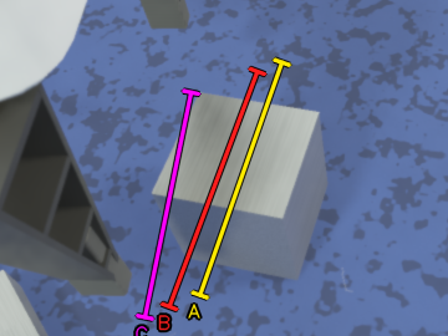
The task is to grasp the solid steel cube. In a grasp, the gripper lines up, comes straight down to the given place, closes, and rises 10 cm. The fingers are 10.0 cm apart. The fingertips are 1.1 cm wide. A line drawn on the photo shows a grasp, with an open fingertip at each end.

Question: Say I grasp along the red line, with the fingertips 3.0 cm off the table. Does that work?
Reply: Yes.
